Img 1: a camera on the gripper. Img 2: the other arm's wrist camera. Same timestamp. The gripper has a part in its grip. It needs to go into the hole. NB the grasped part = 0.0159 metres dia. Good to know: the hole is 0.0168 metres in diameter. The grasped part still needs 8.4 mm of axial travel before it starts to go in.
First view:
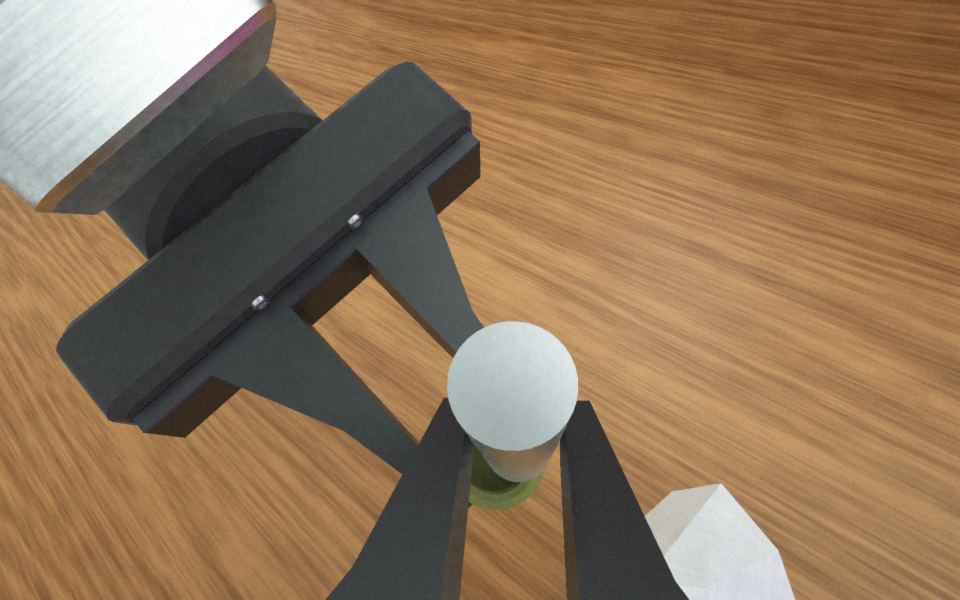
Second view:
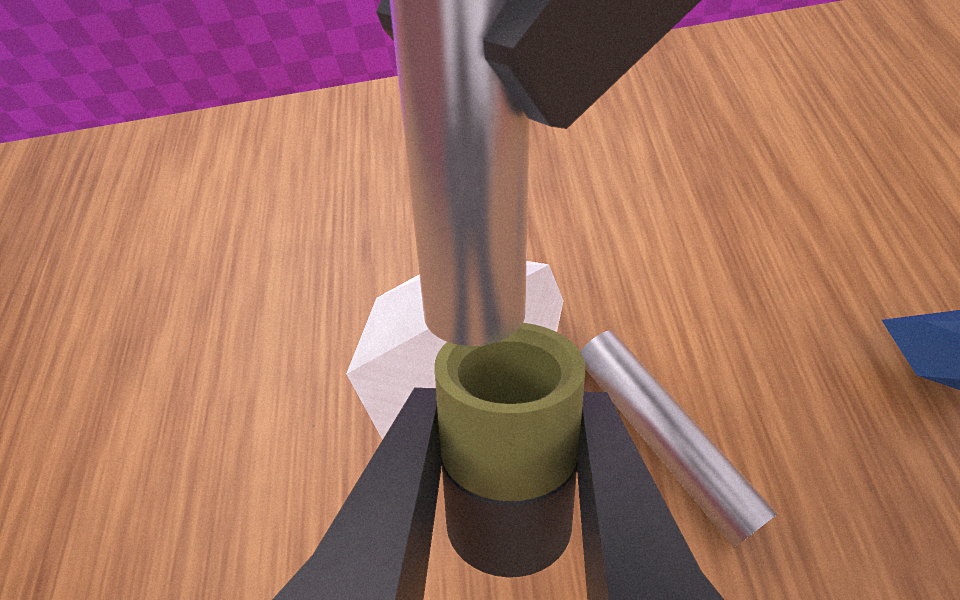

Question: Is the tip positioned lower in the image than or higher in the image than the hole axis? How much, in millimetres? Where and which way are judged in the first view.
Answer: higher, 2.7 mm
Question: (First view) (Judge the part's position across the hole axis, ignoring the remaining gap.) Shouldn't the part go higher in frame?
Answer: No
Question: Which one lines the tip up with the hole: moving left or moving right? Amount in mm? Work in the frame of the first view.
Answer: left, 5.1 mm
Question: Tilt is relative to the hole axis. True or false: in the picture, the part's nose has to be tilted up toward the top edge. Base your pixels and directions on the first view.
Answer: True
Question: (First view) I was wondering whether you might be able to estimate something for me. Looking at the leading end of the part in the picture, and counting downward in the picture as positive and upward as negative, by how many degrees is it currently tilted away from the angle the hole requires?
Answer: +4°
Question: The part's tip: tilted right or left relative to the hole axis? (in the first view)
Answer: right
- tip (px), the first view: (518, 447)
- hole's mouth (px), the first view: (495, 459)
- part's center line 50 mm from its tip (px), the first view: (515, 413)
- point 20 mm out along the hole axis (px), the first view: (498, 458)
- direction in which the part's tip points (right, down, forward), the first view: [0.07, 0.34, 0.94]
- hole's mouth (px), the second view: (509, 362)
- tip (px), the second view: (474, 312)
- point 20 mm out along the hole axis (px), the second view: (509, 251)
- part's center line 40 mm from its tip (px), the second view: (463, 43)
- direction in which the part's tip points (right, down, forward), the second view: [0.03, 0.80, 0.60]
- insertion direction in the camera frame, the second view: [0.02, 0.86, 0.51]
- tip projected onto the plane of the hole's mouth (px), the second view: (476, 355)
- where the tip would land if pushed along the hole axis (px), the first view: (516, 448)
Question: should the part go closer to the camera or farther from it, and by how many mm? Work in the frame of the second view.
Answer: closer to the camera, 1.9 mm
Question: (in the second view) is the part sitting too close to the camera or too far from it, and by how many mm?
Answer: too far from the camera, 1.9 mm
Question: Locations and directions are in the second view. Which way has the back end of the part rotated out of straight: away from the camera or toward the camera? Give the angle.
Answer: Toward the camera, 6°
